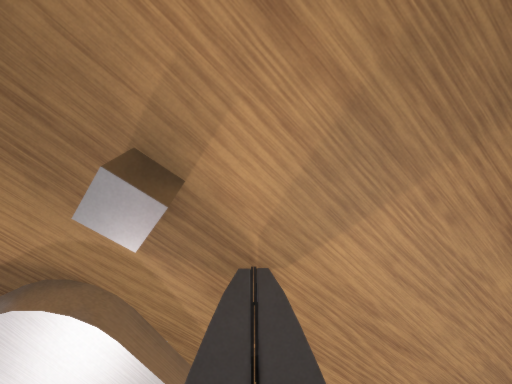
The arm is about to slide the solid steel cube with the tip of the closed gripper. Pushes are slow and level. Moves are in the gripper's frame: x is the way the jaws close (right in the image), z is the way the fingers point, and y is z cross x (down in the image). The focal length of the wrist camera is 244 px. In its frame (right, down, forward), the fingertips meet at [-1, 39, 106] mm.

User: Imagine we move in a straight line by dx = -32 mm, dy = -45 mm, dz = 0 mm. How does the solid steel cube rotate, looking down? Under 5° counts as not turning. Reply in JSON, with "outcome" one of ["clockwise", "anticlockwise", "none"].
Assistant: {"outcome": "anticlockwise"}

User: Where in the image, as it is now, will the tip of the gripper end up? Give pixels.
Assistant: [163, 188]

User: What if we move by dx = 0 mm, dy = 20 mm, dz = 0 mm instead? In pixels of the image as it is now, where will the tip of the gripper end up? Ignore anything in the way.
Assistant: [254, 313]

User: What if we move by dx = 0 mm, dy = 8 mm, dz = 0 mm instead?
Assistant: [253, 295]
